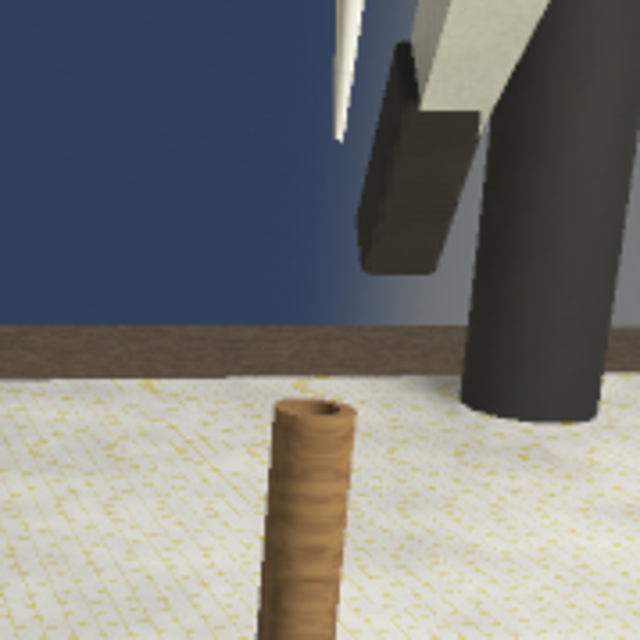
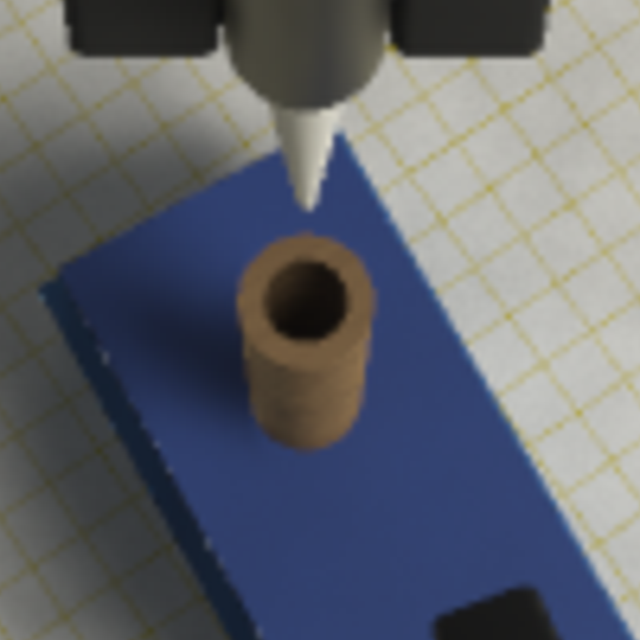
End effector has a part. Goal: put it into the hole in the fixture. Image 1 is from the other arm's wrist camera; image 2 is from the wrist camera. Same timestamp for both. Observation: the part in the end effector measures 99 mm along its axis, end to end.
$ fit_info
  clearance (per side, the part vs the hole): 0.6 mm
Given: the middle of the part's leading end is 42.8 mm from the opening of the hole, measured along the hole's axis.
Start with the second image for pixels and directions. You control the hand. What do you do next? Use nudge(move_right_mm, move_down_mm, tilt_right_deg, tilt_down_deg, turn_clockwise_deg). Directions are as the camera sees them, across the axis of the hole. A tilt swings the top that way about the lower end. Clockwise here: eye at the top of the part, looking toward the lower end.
nudge(0.0, 0.0, 0, 0, 0)
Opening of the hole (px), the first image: [315, 407]
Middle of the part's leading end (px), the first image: [338, 140]
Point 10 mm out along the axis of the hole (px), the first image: [320, 348]
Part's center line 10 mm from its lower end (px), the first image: [343, 72]
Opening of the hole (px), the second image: [306, 301]
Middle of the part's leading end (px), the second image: [306, 200]
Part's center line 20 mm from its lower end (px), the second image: [306, 137]
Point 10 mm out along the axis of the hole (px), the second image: [306, 280]
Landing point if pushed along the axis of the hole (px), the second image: [306, 301]
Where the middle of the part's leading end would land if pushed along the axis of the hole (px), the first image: [315, 407]
